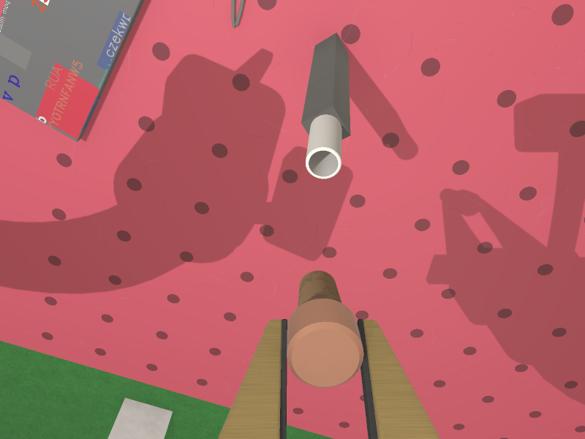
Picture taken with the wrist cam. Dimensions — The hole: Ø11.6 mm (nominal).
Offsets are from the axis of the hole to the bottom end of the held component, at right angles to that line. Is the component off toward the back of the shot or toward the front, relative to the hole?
Toward the front
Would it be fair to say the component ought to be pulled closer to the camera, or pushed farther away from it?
pushed
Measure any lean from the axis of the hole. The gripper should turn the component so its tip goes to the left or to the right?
So the tip goes to the right.
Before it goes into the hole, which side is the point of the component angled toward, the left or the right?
It's angled toward the left.
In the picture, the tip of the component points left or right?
left
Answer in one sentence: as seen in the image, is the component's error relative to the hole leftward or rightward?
Its error is rightward.
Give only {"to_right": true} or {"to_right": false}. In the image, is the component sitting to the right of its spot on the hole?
{"to_right": true}
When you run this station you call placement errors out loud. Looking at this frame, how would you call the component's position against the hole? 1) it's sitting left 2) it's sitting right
2
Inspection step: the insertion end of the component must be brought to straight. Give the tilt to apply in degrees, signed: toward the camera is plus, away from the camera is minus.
16°
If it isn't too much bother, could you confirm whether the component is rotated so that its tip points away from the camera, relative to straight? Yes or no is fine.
Yes
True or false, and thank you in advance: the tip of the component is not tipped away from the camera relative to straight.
False
